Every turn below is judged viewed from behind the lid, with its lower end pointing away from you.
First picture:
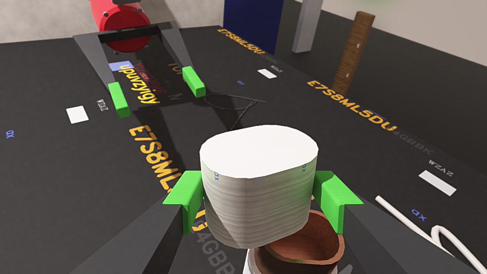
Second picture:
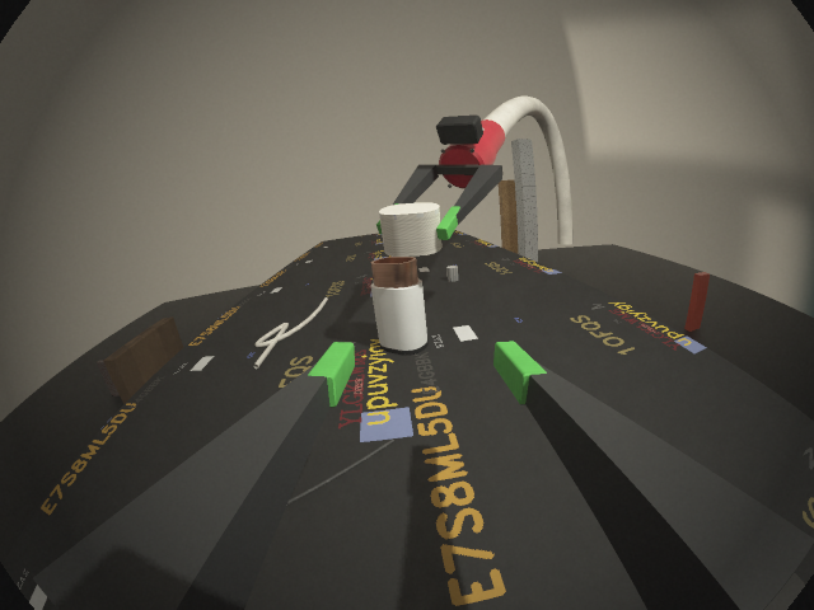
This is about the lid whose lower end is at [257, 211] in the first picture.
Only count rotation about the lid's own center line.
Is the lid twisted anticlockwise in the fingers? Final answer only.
yes
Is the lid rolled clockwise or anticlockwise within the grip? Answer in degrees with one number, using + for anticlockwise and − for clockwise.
+25
